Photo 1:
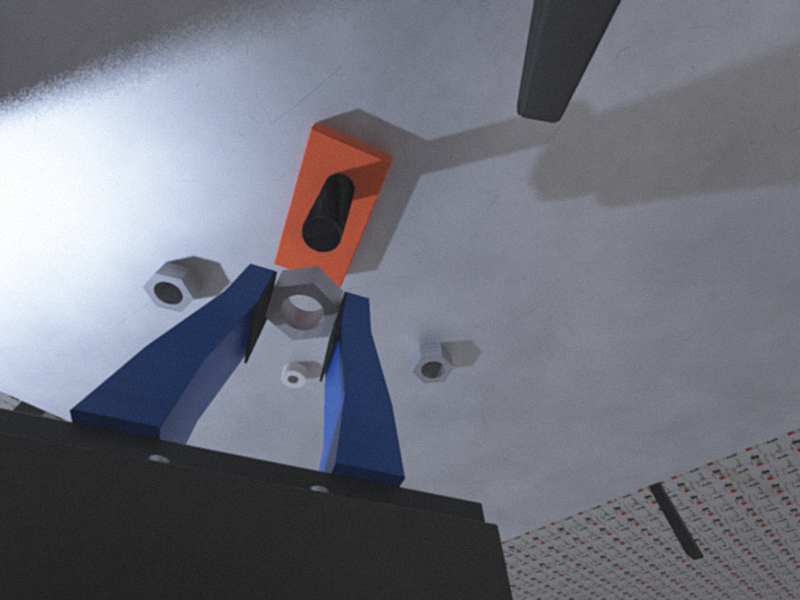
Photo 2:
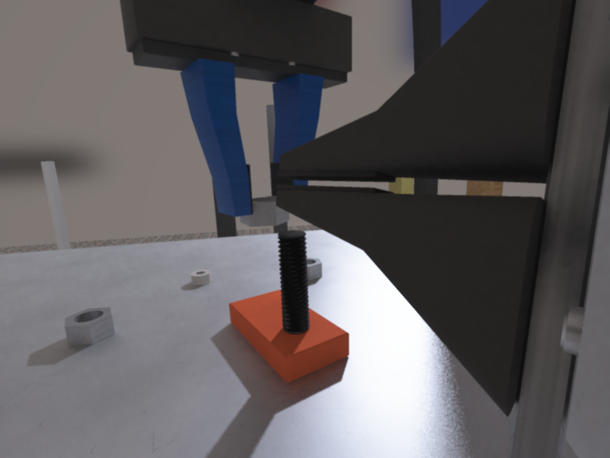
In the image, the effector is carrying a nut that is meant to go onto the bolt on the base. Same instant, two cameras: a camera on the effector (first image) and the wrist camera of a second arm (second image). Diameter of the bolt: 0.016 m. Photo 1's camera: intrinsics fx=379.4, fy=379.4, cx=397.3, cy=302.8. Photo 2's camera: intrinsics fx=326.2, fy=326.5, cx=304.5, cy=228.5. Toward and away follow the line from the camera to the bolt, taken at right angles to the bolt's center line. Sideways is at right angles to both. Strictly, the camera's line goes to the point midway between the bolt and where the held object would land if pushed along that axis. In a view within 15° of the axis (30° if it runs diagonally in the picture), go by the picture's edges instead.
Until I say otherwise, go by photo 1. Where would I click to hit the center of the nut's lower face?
(308, 294)

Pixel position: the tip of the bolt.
(321, 235)

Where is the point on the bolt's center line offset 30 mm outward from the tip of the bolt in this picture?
(305, 275)

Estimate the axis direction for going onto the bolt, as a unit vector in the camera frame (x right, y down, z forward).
[0.00, -0.57, 0.82]

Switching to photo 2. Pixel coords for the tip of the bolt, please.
(291, 233)

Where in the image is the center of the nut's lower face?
(264, 221)

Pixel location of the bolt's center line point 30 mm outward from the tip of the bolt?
(289, 177)

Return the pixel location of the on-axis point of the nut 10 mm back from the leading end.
(263, 205)

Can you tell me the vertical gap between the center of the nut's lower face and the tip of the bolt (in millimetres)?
3.1 mm

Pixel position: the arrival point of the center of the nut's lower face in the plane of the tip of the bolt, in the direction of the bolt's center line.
(265, 226)

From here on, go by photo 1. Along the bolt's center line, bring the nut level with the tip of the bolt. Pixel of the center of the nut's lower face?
(309, 290)

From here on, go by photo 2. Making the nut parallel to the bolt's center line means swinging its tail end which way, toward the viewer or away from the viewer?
away

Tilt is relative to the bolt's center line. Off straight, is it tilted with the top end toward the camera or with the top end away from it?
Top toward

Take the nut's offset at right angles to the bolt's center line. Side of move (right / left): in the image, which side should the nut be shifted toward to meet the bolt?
Right

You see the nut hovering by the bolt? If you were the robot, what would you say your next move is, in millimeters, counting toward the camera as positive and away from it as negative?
+22.1 mm

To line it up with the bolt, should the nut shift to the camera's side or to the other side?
the camera's side

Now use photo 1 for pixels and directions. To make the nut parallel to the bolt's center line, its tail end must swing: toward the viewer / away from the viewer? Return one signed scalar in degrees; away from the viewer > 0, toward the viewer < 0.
2

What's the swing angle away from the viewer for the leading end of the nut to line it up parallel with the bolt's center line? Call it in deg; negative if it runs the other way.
-2
